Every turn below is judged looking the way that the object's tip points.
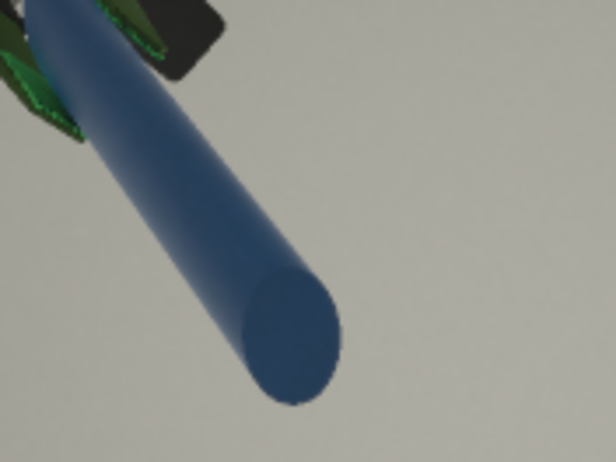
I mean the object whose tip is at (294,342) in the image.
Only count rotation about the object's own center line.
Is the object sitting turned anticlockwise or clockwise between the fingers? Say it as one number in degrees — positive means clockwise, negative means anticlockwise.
-31
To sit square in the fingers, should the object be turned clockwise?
yes
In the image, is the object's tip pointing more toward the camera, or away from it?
toward
